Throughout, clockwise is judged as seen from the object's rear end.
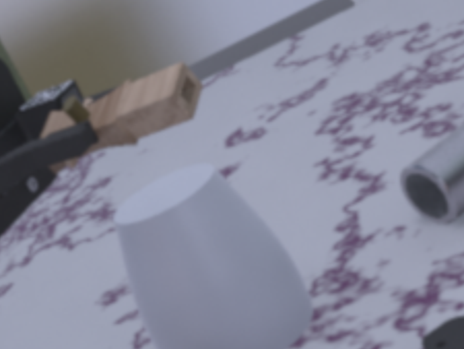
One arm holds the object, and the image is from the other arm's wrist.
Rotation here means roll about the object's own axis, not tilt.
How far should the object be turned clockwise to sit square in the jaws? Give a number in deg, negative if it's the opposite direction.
-20.7
